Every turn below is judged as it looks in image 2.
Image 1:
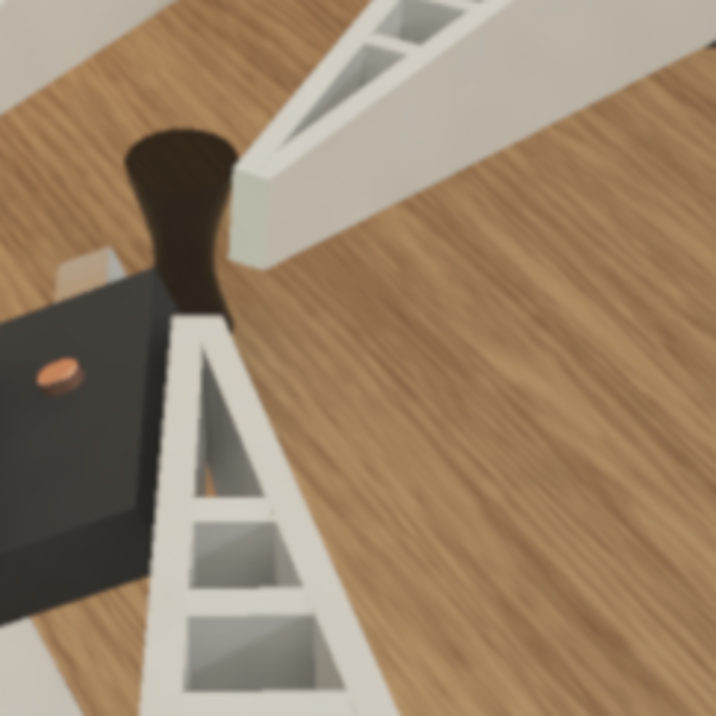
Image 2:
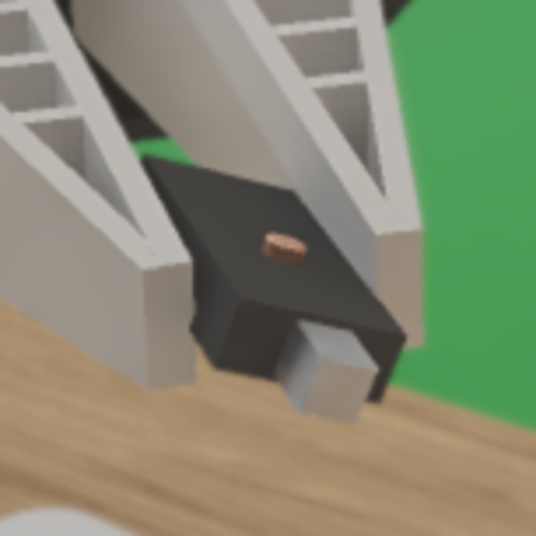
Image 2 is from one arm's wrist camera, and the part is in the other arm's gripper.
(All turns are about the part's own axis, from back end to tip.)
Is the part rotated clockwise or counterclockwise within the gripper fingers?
clockwise
